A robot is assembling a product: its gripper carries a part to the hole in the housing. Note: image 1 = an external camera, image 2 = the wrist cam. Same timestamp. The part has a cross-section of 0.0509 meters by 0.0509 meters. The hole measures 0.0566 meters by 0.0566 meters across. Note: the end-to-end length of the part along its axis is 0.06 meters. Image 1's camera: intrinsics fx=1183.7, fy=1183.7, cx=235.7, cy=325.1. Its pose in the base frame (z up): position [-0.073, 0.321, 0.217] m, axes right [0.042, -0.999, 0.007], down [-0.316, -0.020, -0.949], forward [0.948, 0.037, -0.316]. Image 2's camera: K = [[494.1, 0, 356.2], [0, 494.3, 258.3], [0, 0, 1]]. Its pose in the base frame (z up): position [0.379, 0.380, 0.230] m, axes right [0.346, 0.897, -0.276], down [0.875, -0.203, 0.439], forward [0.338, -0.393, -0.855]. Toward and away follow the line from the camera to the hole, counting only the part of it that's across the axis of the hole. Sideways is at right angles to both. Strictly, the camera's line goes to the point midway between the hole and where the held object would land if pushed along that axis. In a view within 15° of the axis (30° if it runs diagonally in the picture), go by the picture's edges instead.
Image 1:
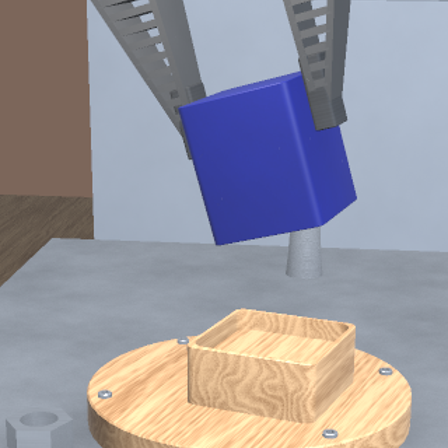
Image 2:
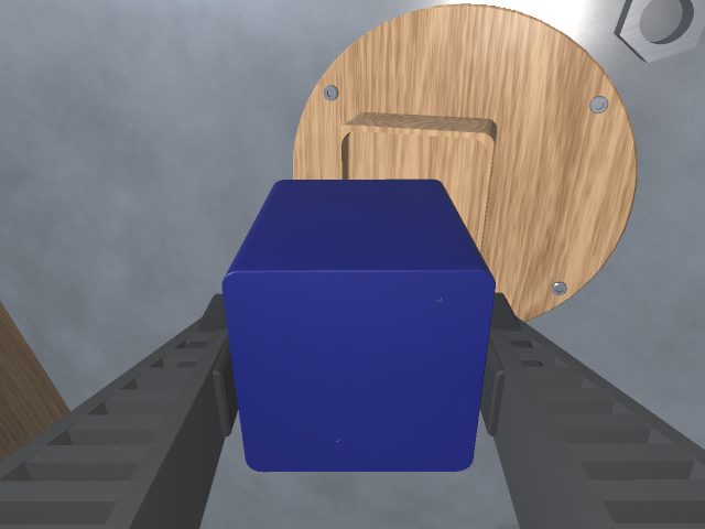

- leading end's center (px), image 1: (287, 221)
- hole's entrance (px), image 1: (273, 334)
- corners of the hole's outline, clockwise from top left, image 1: (190, 344), (240, 309), (352, 324), (310, 363)
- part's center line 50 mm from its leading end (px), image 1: (258, 109)
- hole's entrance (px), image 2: (409, 205)
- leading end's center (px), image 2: (358, 258)
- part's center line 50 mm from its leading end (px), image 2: (358, 352)
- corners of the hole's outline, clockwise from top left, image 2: (341, 130), (489, 139), (472, 275), (343, 258)
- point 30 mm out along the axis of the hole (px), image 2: (393, 234)
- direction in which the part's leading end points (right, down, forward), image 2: [0.00, -0.42, 0.91]
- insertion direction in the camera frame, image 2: [0.28, -0.44, 0.85]
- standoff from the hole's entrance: 53 mm
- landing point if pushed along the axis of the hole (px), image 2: (394, 200)
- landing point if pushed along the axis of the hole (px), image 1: (285, 337)

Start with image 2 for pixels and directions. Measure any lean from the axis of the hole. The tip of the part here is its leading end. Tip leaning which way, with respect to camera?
Away from the camera.

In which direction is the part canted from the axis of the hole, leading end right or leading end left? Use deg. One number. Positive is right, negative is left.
-13

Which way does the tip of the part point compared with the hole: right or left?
Left
